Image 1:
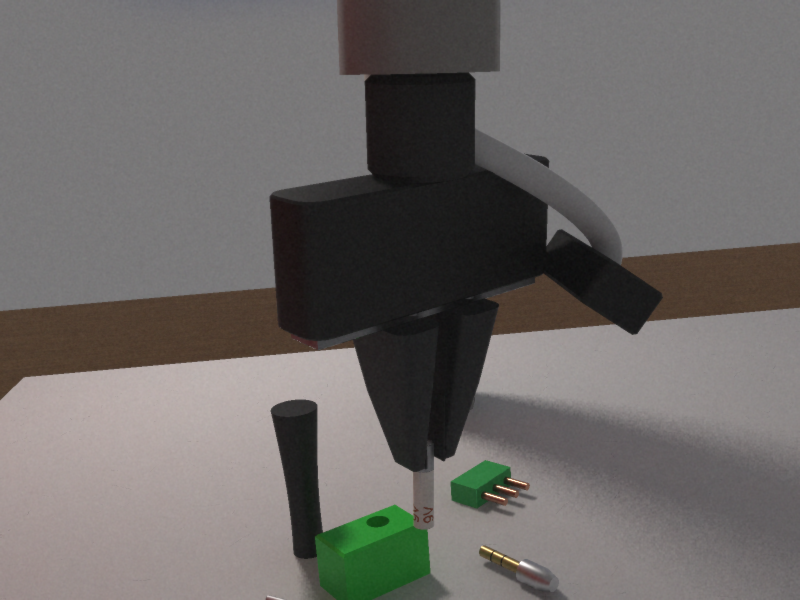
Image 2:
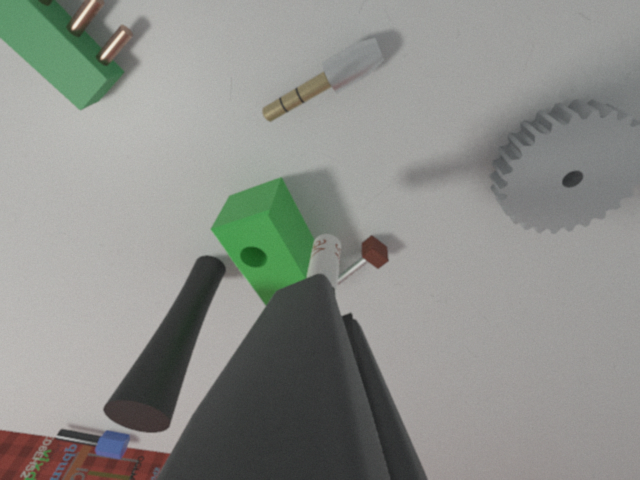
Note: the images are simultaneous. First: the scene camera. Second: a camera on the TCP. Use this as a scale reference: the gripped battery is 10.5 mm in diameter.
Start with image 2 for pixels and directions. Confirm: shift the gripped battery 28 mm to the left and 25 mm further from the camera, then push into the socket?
Not yet. Swing the gripped battery's rear end 2.3° to the right and 3.1° further from the camera, pivoting on its leading end. Then make that move, and guide it straight in.
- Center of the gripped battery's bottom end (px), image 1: [423, 525]
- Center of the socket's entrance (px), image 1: [377, 521]
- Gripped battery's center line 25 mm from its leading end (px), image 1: [423, 478]
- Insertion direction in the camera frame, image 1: [0.07, 0.96, 0.26]
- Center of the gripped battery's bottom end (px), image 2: [327, 245]
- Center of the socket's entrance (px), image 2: [253, 257]
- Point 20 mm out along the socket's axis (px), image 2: [242, 289]
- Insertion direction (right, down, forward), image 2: [0.07, -0.60, 0.79]
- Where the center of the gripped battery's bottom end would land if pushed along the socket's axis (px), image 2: [328, 227]
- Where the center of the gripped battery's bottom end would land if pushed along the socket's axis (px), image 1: [425, 546]
